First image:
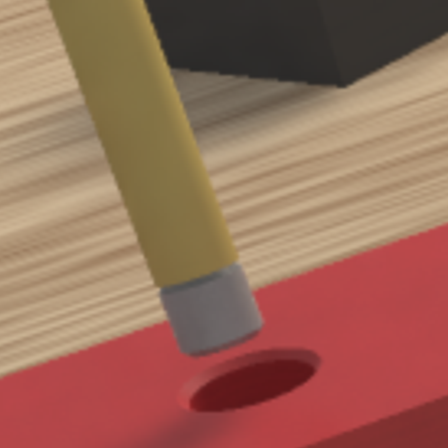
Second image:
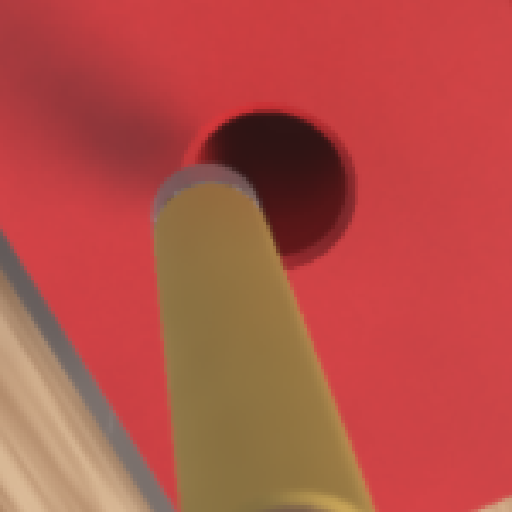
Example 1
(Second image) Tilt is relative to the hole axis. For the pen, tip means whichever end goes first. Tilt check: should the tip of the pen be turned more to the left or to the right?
right
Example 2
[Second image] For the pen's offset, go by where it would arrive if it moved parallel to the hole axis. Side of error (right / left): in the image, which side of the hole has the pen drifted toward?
Left
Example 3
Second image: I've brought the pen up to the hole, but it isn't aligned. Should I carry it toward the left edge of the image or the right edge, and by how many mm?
The right edge, 5 mm
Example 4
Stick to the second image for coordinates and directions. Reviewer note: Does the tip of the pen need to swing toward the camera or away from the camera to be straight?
The tip needs to swing 9.3° toward the camera.
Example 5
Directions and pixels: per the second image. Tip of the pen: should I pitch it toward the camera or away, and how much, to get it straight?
Toward, 9.3°
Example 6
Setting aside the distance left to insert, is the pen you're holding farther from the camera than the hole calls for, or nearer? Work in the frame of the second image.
Farther
